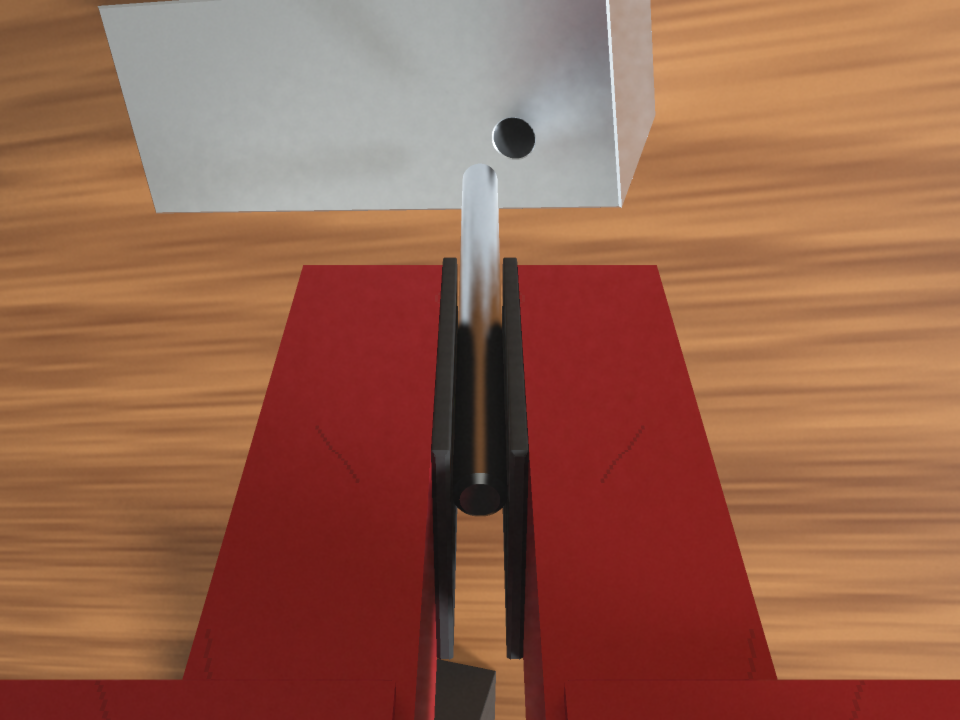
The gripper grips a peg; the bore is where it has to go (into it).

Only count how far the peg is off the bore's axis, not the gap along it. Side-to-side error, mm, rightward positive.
-2.1 mm
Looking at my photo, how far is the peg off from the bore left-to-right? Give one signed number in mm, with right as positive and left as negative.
-2.1 mm
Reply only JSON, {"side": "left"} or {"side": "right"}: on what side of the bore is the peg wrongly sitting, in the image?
{"side": "left"}
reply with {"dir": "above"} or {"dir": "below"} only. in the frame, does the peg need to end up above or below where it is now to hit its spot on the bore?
{"dir": "above"}
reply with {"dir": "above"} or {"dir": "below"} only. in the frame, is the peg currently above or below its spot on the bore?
{"dir": "below"}
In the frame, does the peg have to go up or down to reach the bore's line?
It has to go up in the frame.
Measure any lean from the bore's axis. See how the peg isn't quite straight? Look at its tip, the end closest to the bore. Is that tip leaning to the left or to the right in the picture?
Left
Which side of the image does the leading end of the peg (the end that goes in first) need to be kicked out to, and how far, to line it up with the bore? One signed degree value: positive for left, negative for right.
-14°
